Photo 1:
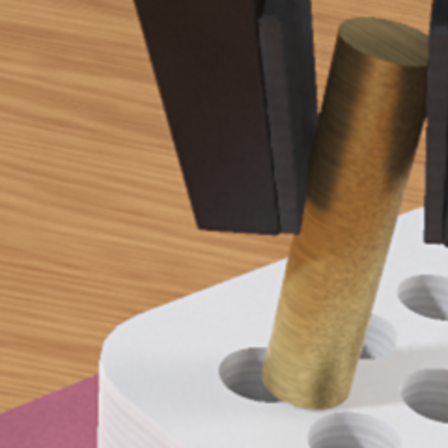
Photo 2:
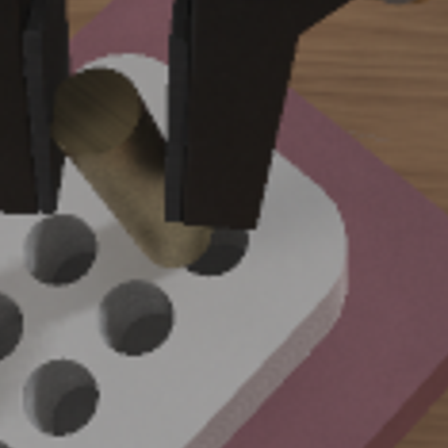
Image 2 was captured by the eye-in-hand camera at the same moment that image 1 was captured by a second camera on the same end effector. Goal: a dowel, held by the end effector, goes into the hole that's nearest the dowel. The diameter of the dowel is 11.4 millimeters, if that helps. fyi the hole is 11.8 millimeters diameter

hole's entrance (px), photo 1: (265, 374)
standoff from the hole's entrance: 1 mm

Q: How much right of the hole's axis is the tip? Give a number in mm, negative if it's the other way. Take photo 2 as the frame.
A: -5

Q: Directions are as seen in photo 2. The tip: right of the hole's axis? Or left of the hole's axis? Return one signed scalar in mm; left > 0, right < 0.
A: 5
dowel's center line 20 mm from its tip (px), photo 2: (144, 186)
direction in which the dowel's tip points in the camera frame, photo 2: [0.23, 0.17, 0.96]
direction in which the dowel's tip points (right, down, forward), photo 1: [-0.24, 0.75, 0.62]
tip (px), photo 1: (306, 381)

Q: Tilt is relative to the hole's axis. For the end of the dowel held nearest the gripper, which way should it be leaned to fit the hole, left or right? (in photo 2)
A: right

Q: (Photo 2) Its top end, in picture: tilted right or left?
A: left
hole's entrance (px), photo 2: (209, 239)
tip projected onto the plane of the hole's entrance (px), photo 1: (305, 384)
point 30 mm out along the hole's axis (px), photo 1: (291, 161)
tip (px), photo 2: (174, 232)

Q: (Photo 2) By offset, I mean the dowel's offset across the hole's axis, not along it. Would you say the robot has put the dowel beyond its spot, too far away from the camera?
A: Yes

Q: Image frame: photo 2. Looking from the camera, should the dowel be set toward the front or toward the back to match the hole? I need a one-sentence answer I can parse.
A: It should be set toward the front.
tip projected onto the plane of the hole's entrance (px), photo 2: (175, 233)

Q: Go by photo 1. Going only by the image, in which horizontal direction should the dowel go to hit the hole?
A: Leftward
